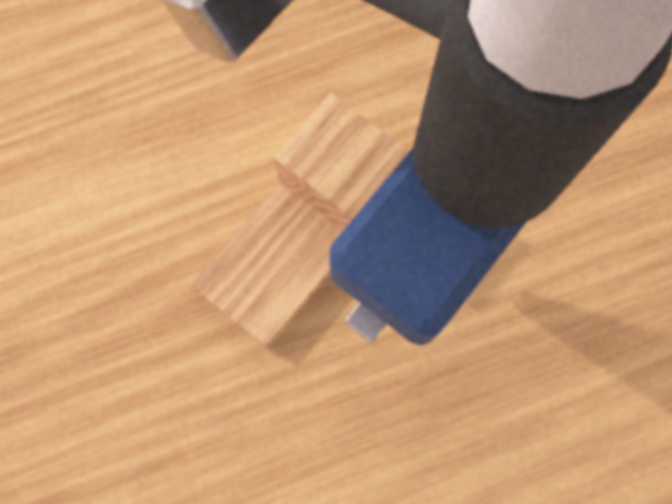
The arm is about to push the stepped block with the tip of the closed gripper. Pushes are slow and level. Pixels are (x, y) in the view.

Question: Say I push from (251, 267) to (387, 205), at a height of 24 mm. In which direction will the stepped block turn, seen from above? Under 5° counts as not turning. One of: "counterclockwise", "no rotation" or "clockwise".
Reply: counterclockwise
